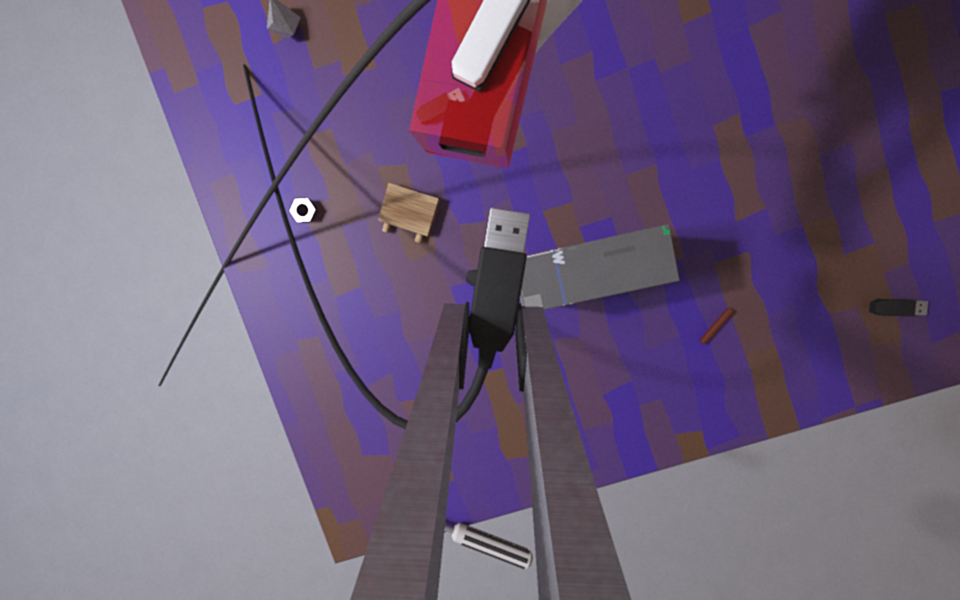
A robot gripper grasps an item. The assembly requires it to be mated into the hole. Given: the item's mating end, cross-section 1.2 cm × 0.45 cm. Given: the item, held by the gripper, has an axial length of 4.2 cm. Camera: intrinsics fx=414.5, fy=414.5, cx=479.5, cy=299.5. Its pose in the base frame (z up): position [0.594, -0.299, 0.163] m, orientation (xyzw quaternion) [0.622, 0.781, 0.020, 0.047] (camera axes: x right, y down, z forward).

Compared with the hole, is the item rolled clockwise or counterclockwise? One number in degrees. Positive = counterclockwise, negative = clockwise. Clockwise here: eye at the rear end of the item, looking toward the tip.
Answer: -6
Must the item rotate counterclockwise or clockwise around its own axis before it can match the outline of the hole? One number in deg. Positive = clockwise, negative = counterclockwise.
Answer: -6
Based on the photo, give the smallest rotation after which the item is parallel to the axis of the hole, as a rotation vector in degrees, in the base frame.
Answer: [0, 0, -4]
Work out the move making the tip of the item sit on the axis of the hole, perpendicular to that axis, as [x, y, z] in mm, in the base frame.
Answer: [-0.5, -16.7, 11.8]
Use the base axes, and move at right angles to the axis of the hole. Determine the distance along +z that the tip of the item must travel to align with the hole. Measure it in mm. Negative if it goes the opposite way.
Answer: 12
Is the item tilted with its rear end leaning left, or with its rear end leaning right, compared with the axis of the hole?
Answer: right
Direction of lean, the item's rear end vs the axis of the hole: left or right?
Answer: right
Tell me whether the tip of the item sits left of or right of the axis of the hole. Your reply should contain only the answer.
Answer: right
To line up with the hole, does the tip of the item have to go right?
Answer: no
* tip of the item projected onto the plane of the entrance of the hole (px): (518, 174)
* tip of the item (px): (510, 211)
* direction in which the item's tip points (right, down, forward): [0.16, -0.99, -0.05]
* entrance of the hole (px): (461, 150)
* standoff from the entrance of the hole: 11 mm
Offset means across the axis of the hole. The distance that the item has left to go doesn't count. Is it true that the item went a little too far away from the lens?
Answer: Yes
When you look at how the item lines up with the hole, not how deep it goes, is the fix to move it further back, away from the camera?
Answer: No
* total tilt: 4 degrees
